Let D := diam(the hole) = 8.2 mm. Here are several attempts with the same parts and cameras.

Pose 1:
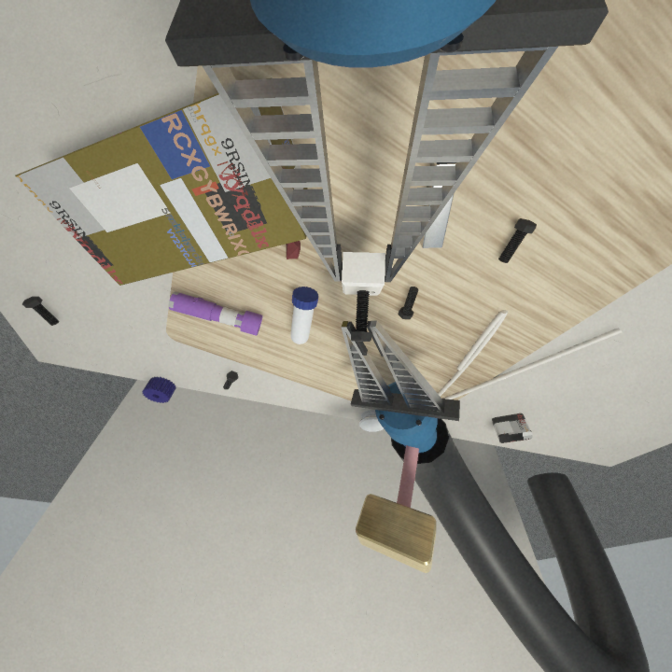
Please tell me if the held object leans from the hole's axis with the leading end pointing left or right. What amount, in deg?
0.5° right
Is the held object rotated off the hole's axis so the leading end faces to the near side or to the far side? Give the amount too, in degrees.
0.2° to the near side
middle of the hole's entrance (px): x=369, y=292
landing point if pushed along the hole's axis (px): x=363, y=289

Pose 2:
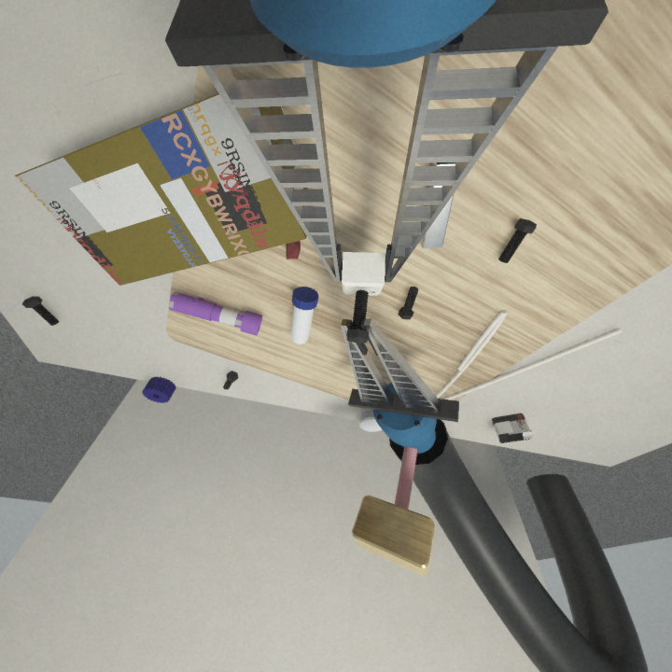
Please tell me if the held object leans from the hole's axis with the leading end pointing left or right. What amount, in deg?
3.5° right
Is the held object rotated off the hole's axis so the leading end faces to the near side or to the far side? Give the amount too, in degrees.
9.9° to the far side
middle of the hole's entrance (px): x=369, y=292
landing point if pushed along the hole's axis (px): x=362, y=288

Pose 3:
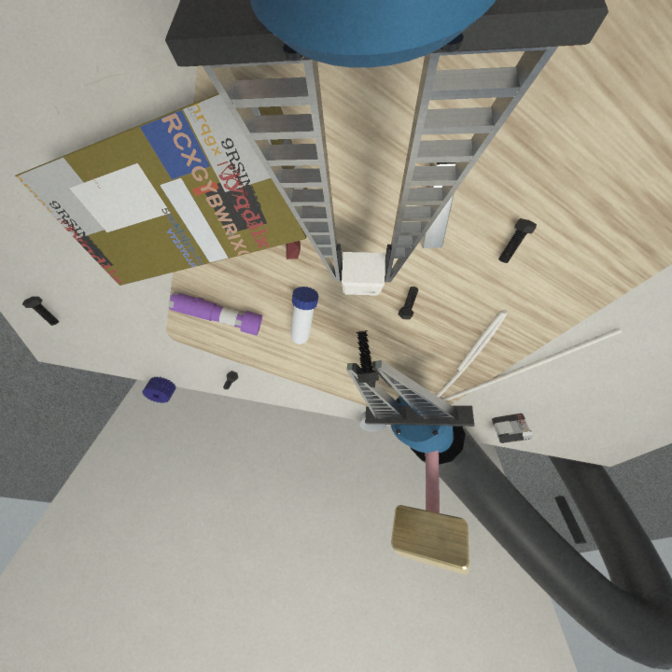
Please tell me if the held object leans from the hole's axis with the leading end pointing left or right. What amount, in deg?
10.1° left
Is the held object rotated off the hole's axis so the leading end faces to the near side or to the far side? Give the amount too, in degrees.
3.3° to the near side
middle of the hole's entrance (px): x=369, y=292
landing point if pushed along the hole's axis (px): x=363, y=289

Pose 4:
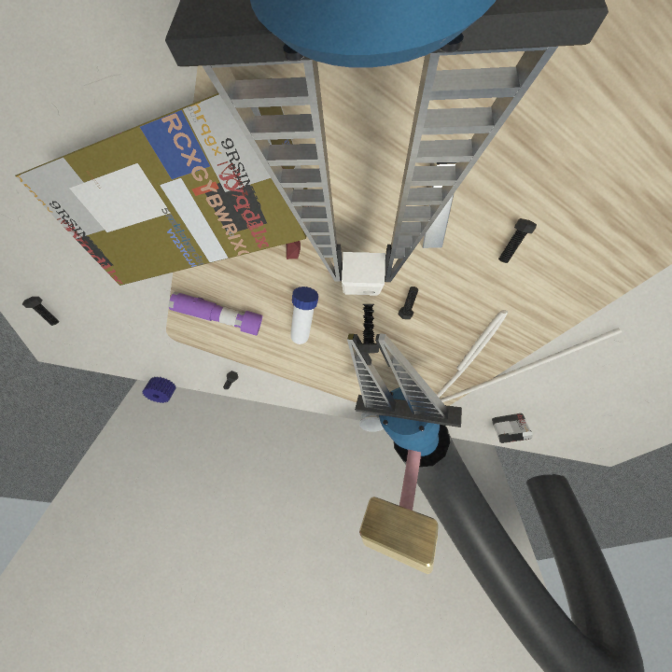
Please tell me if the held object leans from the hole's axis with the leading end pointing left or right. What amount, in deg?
2.7° left
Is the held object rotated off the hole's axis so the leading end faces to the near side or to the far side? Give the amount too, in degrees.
7.8° to the near side
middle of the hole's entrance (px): x=369, y=292
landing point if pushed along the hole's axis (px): x=369, y=291

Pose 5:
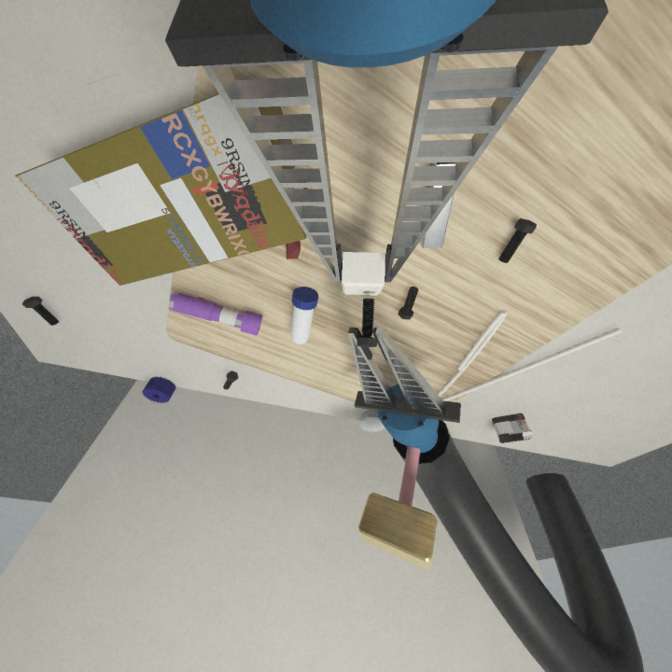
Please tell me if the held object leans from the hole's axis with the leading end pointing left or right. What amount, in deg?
0.0°
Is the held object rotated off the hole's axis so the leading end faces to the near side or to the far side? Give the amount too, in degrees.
0.0°
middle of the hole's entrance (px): x=369, y=292
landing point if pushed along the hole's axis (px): x=369, y=292

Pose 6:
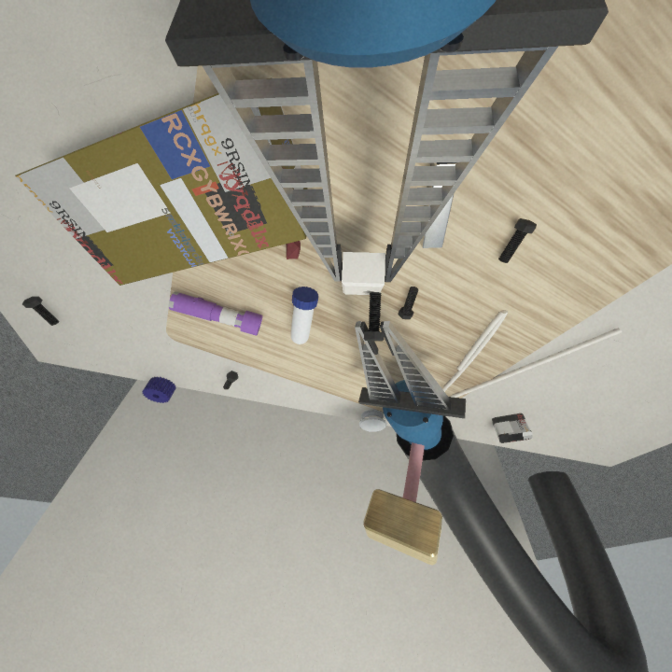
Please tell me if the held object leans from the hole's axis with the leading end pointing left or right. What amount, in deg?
0.0°
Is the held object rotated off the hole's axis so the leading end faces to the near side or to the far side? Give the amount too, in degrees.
0.0°
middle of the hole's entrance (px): x=369, y=292
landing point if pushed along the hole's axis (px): x=375, y=292

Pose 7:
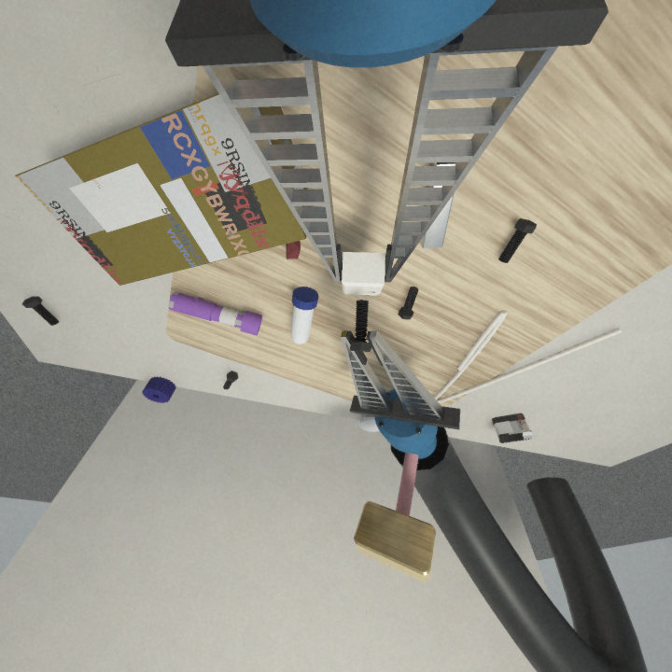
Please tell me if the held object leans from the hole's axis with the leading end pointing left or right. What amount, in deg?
0.0°
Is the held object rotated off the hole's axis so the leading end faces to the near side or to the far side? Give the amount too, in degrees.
0.0°
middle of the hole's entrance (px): x=369, y=292
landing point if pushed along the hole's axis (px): x=363, y=288

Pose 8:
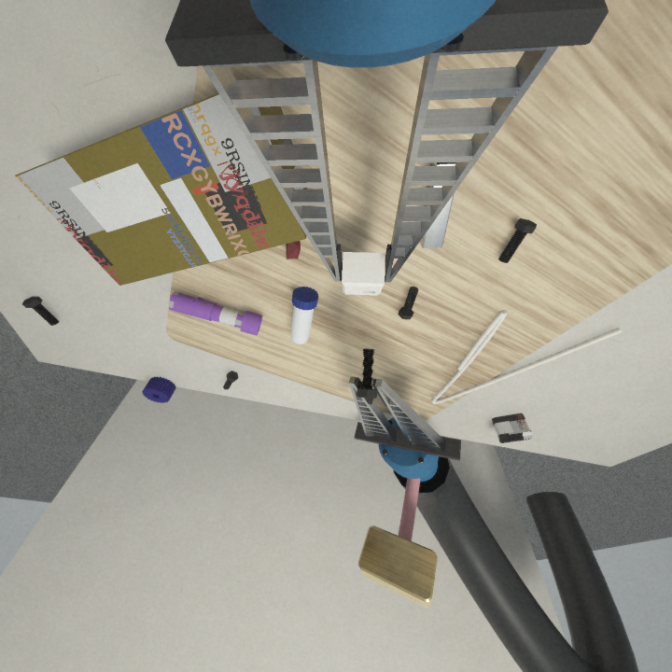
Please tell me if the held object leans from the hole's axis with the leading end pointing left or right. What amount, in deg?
0.4° right
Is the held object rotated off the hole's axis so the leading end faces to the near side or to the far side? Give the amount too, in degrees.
4.3° to the far side
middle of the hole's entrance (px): x=369, y=292
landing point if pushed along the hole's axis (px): x=371, y=293
